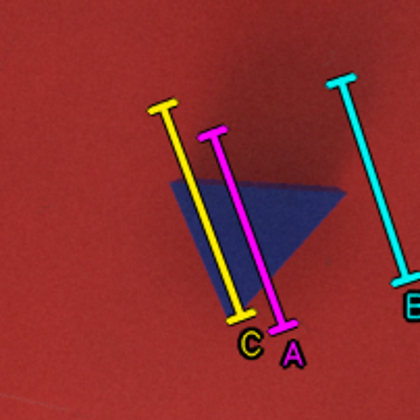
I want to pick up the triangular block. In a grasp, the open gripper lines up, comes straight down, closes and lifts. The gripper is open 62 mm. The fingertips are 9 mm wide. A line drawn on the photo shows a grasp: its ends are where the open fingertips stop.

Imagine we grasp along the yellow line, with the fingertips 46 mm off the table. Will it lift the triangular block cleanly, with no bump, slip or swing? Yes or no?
No
